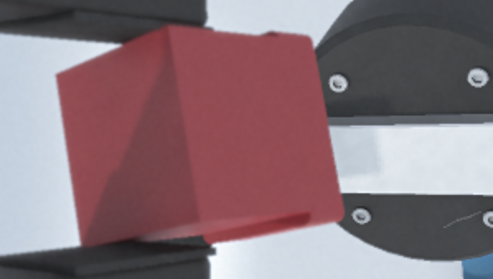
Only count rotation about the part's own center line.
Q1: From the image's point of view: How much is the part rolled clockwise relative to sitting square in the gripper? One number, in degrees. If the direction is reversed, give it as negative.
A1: -12
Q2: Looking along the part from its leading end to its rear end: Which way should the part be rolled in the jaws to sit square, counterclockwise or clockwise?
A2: counterclockwise
